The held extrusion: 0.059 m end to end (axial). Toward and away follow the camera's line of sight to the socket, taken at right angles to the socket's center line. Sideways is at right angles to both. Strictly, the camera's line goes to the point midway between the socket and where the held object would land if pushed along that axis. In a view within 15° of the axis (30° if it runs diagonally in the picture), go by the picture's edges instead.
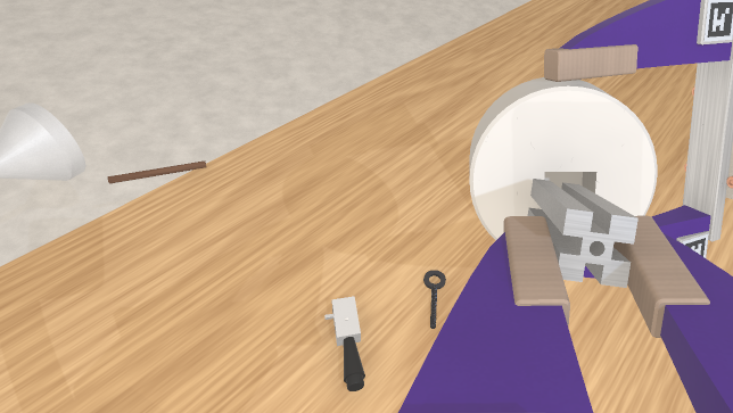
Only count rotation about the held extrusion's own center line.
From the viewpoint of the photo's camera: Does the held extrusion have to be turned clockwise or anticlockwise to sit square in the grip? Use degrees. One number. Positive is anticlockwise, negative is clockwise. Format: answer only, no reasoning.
8

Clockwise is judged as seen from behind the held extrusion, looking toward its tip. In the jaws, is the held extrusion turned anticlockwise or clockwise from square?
Clockwise
